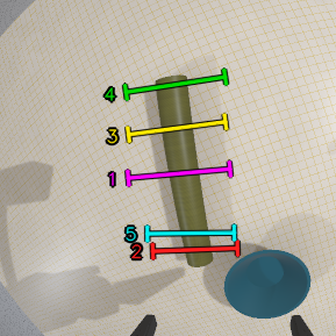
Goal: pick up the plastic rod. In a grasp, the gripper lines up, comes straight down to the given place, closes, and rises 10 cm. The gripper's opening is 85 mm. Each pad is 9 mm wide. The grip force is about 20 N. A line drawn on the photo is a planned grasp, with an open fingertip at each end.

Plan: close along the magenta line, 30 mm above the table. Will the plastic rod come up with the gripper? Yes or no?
No
